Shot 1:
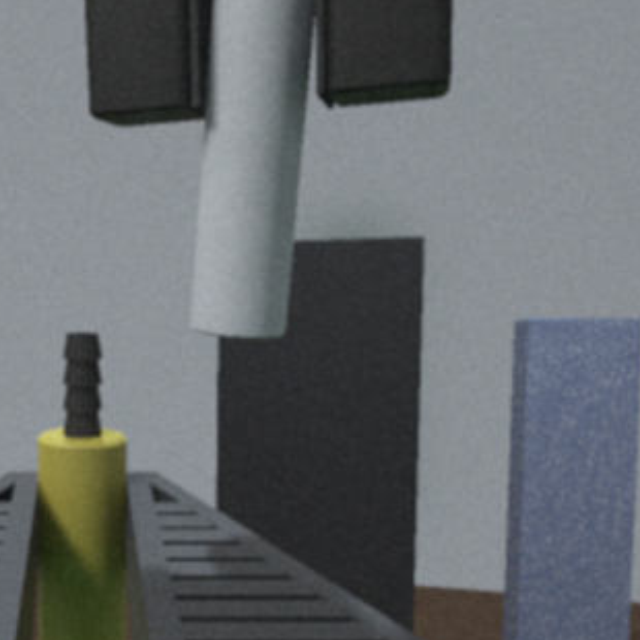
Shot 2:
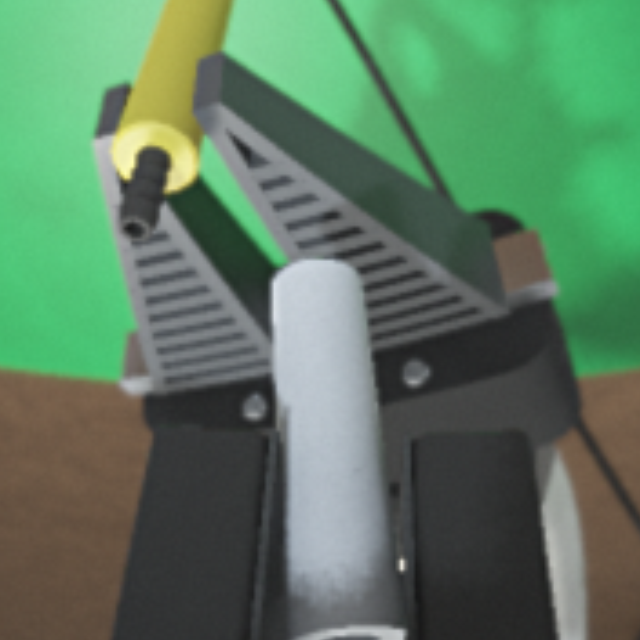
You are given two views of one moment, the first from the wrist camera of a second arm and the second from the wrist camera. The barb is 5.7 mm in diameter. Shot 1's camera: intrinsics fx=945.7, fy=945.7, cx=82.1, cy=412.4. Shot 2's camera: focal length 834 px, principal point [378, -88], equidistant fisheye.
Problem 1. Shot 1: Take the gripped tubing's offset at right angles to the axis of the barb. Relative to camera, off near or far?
Near
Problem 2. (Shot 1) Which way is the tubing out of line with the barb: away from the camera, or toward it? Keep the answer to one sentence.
It is out of line toward the camera.
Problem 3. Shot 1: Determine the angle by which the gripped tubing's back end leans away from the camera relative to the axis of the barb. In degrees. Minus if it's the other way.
-4
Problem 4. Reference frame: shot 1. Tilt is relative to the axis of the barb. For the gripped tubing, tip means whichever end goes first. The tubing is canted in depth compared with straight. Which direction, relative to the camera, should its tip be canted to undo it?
Toward the camera
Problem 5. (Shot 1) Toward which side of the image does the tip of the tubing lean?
Left
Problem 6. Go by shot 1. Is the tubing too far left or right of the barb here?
right
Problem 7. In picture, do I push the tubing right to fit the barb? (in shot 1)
No
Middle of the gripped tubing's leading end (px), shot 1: [237, 330]
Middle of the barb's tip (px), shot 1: [82, 333]
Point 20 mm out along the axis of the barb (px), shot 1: [82, 188]
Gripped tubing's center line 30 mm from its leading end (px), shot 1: [258, 76]
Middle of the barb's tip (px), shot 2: [134, 229]
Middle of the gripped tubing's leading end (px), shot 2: [317, 285]
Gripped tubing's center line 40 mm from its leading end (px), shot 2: [342, 569]
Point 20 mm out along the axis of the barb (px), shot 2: [103, 348]
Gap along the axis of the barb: 1.8 mm
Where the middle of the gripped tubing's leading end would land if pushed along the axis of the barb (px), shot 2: [317, 276]
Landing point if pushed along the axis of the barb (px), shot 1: [236, 344]
